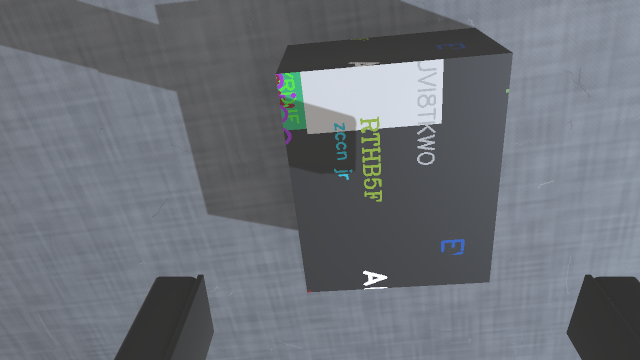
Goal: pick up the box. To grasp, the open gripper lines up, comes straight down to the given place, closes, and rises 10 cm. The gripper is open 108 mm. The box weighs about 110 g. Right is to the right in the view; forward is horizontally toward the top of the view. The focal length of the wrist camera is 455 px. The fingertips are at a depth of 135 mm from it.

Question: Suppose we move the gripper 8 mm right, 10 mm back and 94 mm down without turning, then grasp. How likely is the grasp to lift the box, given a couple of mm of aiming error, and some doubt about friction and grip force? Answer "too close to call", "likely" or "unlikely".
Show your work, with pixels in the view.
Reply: Open fingertips: (273, 182) and (495, 180)
Their height above the table: 19 mm
Way in: clear.
The fingers overlap it by 30 mm from their tips.
Width at the pads: 86 mm
Once gripped, the pads press on it head-on.
Weight: about 110 g
Center of mass: (388, 164), 12 mm horizontally from the middle of where it's gripped
The pads can hold that.
Answer: likely
